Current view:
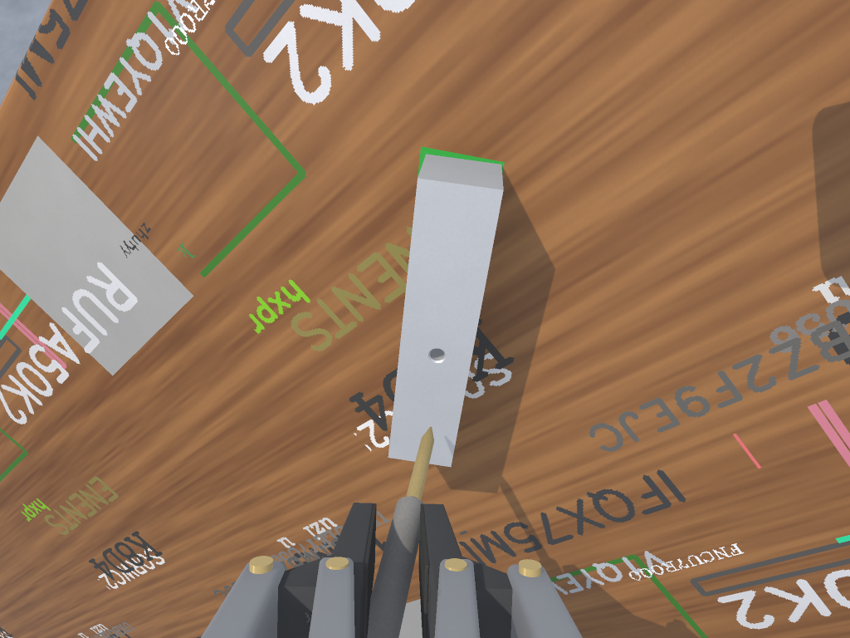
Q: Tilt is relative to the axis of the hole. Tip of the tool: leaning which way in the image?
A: Right
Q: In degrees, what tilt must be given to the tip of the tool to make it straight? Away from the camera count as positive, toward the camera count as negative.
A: -2°
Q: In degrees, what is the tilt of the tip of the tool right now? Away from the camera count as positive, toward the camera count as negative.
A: +2°
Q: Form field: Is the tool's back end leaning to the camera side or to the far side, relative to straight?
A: The back end leans 2° to the camera side.
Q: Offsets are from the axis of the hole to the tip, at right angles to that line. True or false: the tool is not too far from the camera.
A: False
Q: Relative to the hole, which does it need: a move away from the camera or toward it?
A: toward
